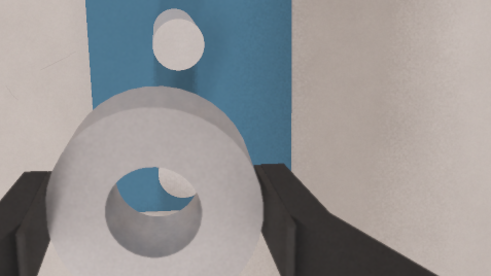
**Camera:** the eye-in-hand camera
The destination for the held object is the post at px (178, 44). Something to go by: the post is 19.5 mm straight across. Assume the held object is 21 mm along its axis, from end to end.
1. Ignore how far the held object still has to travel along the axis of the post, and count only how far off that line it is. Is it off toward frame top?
No
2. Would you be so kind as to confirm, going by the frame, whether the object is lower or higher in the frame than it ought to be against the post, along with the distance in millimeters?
Lower, 21.2 mm
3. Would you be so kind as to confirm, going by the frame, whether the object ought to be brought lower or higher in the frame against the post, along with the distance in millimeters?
Higher, 21.2 mm
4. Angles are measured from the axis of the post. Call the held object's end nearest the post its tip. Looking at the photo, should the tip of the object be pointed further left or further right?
It should be pointed further left.
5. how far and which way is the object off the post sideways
8.1 mm left
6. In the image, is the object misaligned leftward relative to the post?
Yes
